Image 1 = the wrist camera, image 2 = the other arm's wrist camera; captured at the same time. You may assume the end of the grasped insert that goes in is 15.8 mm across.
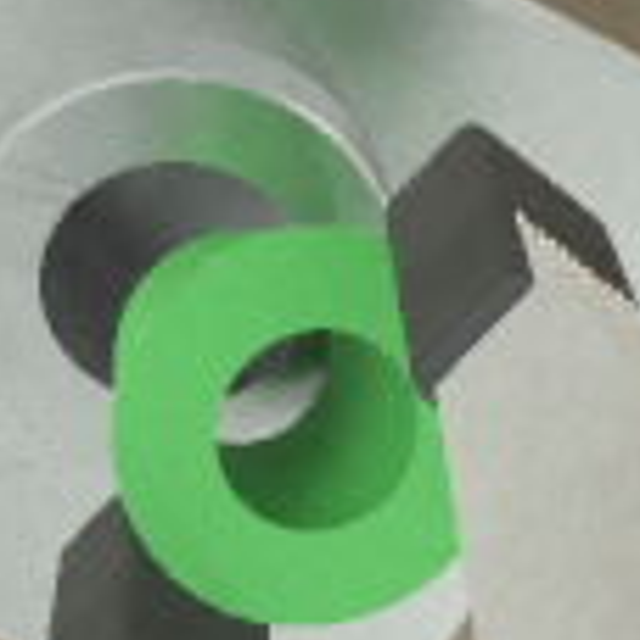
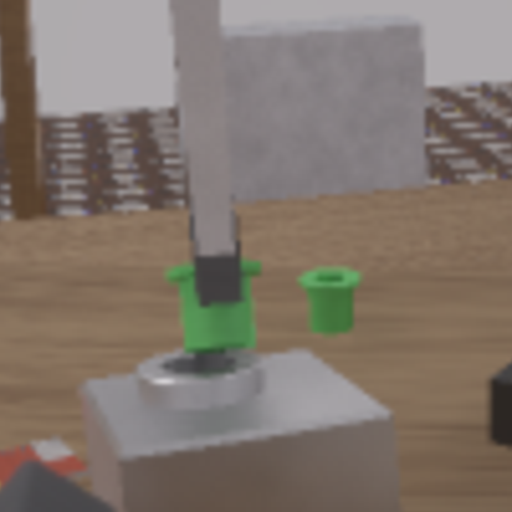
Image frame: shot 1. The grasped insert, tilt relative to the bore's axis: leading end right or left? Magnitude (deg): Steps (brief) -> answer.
Leading end at (242, 356)
10 mm back along its center line: (281, 394)
If it were straight, that would be at (242, 438)
The difference has a component of 36.5 px right
At about 17.94 px/mm, that's 36.5 / 17.94 = 2.0 mm
Its back end leans asin(2.0 / 10) = 12° that way, so its leading end points left
=> 12° left

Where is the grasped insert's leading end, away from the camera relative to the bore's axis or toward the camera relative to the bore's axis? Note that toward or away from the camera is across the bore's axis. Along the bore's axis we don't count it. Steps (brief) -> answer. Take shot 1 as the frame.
Shot 1: leading end at (242, 356), bore at (175, 287)
Shot 2: leading end at (221, 349), bore at (198, 363)
Let g be the gap along the axis, d the offset away from shot 1's camera, and s the offset to the right in shot 1
s ≈ 4.2 mm
In shot 1 it looks 3.9 mm out along the axis: 0.43 g + 0.9 d - 0.04 s = 3.9
In shot 2 it looks 2.7 mm out along the axis: 0.97 g - 0.2 d + 0.15 s = 2.7
Solving: g = 2.8 mm, d = 3.2 mm
=> away

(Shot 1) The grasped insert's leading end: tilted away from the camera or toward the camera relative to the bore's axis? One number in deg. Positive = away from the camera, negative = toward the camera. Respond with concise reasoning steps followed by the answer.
Leading end at (242, 356)
10 mm back along its center line: (281, 394)
If it were straight, that would be at (242, 438)
The difference has a component of 40.5 px toward the camera
At about 15.59 px/mm, that's 40.5 / 15.59 = 2.6 mm
Its back end leans asin(2.6 / 10) = 15° that way, so its leading end points away from the camera
=> 15
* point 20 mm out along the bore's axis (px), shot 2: (189, 275)
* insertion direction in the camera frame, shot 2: [0.08, 1.00, 0.05]
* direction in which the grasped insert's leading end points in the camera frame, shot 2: [0.10, 0.95, -0.28]
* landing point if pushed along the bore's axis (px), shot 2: (222, 361)
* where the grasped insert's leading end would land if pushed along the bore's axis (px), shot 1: (242, 336)

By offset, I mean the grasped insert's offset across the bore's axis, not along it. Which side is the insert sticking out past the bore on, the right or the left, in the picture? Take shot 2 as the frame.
right
